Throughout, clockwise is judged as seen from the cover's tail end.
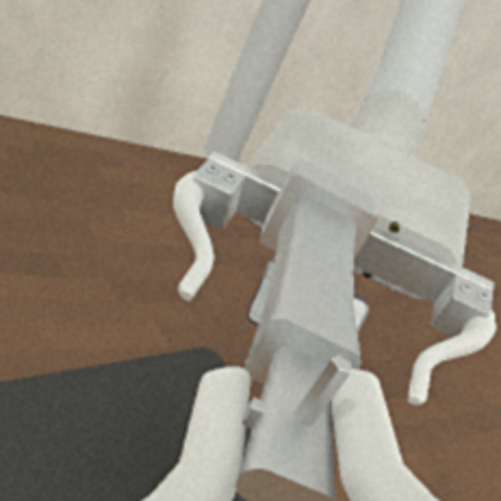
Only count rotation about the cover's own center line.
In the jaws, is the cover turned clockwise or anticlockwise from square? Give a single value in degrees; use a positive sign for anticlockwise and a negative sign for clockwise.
-26
